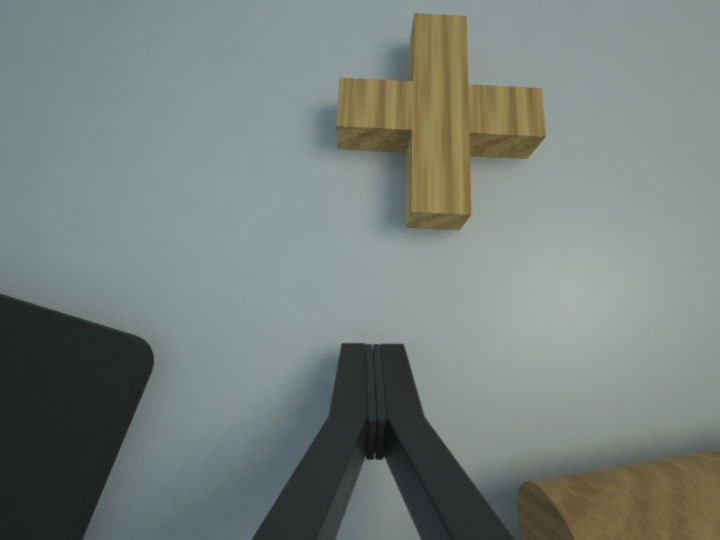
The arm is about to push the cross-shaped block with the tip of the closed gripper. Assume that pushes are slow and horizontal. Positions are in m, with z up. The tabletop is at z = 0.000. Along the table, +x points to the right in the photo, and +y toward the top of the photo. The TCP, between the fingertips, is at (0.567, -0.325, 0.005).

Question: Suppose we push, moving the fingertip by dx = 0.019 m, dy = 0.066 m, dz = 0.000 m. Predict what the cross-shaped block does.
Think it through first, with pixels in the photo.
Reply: The push goes from (372, 362) to (424, 164).
In the photo, it goes mostly up.
The center of mass is at (436, 119). Projected to the push's height, it's at (435, 123).
The push's line passes through the center of mass.
Pushing up, through the center of mass, slides it with almost no turn.
Answer: It slides along with almost no turn.
